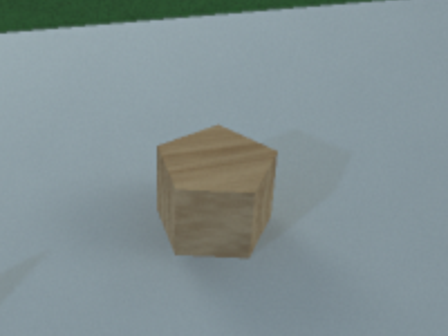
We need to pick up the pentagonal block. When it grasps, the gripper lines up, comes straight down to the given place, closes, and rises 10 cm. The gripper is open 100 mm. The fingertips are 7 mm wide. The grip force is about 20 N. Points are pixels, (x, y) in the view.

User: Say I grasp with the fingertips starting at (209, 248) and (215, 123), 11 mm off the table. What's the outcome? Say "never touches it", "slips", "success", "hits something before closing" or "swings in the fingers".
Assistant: success
